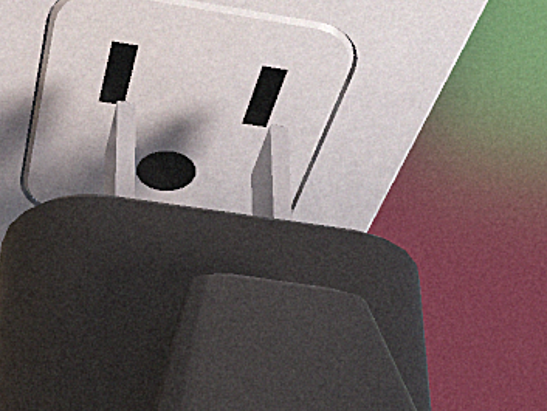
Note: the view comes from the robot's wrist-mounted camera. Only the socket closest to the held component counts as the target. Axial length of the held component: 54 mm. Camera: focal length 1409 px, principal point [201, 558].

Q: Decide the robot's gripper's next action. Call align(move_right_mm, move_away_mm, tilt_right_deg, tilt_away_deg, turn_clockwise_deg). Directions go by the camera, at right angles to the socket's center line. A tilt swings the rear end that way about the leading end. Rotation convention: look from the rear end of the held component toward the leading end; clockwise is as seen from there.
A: align(-0.2, -0.1, 0, 0, 0)
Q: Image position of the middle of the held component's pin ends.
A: [182, 177]
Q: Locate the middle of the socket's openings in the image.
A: [179, 127]
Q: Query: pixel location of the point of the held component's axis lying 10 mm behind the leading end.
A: [182, 271]
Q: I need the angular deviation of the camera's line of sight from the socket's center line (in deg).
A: 48
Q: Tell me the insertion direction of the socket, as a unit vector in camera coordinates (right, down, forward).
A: [-0.01, -0.91, 0.43]
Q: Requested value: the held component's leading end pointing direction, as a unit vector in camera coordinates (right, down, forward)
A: [-0.01, -0.91, 0.42]
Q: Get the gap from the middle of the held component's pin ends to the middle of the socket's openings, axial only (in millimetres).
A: 5.5
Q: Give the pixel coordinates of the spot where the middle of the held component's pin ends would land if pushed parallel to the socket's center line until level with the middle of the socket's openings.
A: [182, 127]
